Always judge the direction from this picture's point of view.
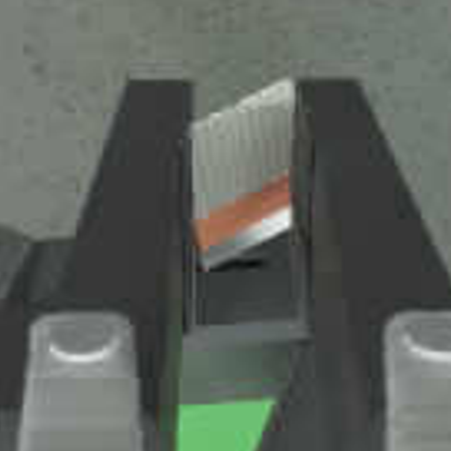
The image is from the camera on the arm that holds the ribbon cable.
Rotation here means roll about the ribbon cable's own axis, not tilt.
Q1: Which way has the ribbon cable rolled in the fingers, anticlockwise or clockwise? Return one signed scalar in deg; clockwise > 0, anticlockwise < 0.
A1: -27
